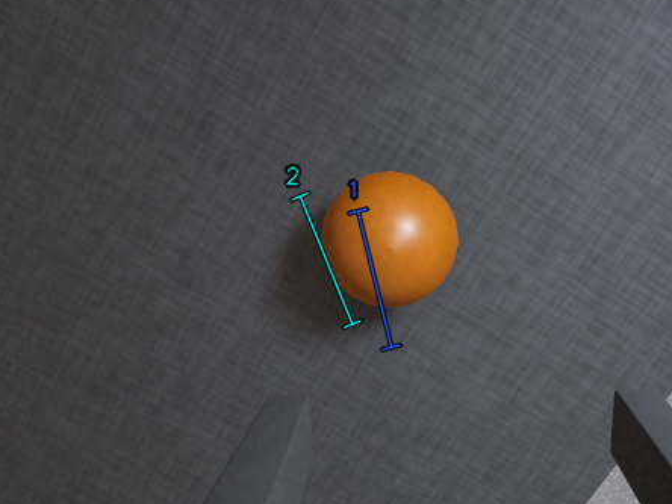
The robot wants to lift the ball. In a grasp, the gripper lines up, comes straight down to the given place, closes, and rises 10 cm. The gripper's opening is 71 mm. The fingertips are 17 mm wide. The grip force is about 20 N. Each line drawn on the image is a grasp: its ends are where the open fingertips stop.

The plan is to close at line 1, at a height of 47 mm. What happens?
A finger hits the ball on the way in.
